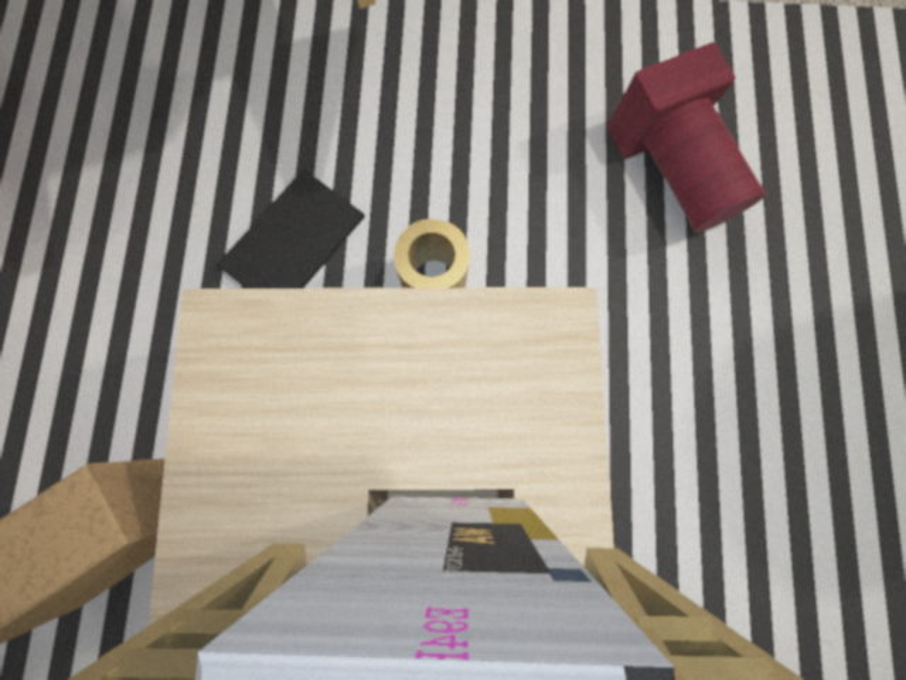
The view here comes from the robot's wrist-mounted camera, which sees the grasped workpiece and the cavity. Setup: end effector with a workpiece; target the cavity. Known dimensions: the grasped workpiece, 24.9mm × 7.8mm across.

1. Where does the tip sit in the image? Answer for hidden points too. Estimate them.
(457, 518)
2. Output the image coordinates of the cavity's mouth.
(441, 519)
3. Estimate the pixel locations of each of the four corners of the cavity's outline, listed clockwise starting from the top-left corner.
(367, 489), (514, 488), (516, 550), (366, 551)
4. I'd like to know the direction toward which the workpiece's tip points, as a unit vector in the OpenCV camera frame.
[0.04, 0.19, 0.98]
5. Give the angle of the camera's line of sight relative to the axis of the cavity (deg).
9
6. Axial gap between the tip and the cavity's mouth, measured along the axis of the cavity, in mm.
Hard to tell from nearly end-on: roughly 0 to 8 mm. A look from the side would settle it.
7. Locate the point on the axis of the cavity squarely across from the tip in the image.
(441, 520)
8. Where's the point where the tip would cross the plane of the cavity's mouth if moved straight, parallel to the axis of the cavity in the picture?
(457, 518)
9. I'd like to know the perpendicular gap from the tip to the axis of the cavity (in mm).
3.1
